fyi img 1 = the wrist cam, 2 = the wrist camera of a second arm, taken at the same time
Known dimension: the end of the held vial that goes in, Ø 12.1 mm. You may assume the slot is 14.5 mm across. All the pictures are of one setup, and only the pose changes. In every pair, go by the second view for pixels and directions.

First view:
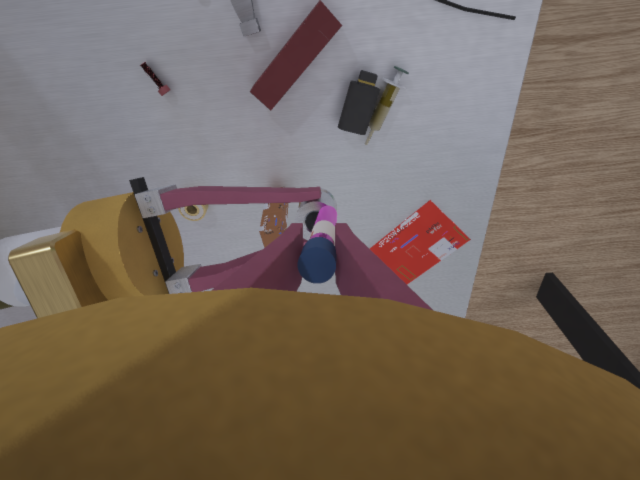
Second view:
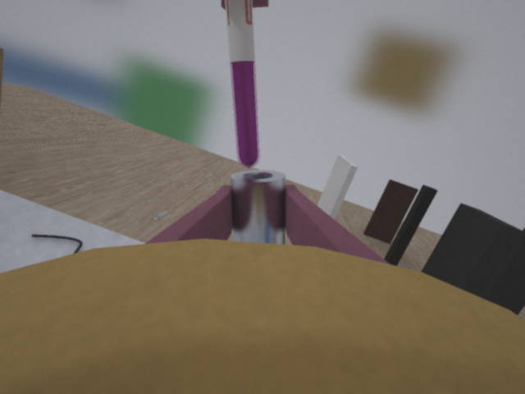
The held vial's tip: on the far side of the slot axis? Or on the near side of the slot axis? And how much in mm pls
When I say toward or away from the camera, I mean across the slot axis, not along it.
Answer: 9.9 mm to the far side

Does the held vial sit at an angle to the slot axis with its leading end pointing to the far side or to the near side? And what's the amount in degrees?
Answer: 2° to the far side
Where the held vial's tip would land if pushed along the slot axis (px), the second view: [249, 171]

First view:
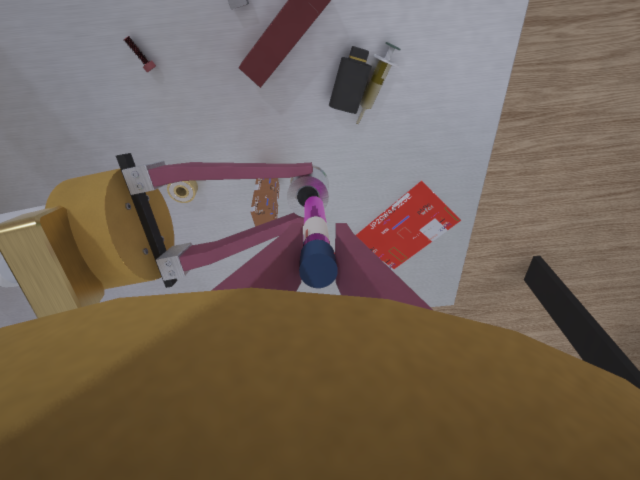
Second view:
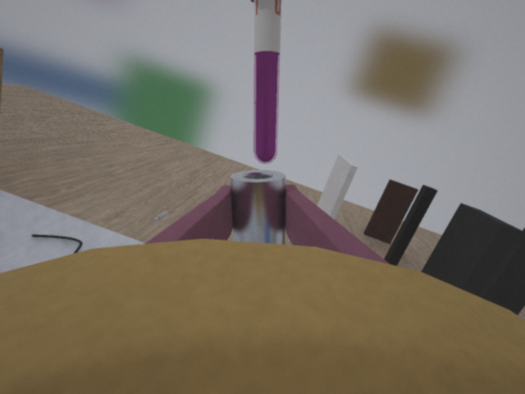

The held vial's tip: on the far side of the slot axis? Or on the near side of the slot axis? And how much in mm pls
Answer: 3.5 mm to the far side

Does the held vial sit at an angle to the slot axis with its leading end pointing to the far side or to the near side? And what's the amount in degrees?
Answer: 1° to the near side
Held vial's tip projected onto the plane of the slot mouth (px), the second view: [265, 173]
